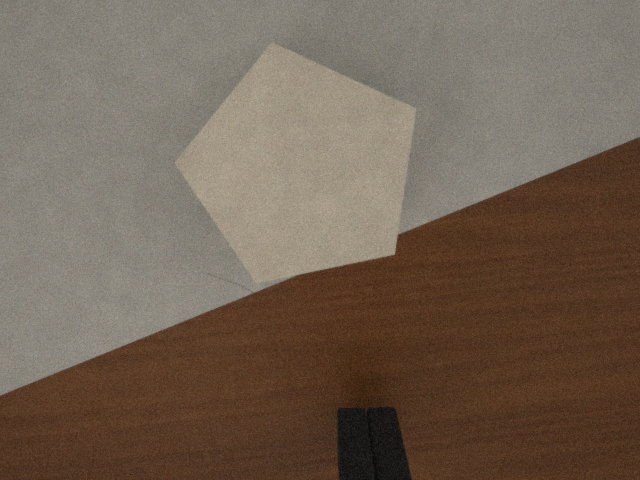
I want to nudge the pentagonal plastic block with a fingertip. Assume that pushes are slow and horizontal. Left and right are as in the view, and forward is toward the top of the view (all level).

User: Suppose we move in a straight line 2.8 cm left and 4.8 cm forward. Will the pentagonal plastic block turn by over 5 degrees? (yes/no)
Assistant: yes
